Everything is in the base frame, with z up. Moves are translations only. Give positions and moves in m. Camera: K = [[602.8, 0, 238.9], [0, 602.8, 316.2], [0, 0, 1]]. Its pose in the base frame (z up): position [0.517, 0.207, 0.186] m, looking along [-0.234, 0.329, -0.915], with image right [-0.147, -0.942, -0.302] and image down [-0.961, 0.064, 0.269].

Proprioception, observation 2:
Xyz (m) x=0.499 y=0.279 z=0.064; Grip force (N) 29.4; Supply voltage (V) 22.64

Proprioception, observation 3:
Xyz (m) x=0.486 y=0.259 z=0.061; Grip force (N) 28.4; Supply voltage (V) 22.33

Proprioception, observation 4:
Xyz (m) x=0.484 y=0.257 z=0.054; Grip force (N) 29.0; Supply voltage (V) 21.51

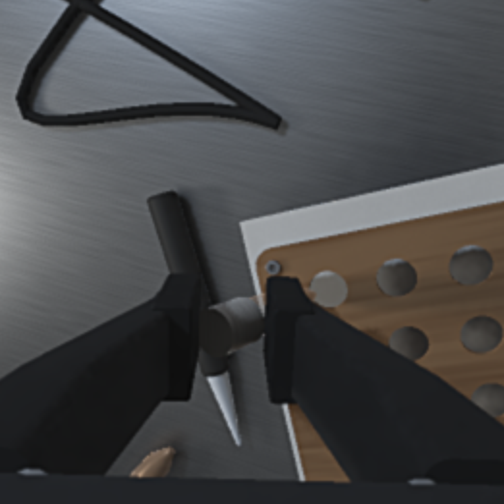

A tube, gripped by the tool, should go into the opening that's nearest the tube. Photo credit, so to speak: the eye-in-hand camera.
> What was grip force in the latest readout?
29.0 N
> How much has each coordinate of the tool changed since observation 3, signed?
x=-0.002 y=-0.002 z=-0.007
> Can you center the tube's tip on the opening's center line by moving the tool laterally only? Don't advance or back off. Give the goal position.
x=0.485 y=0.253 z=0.054
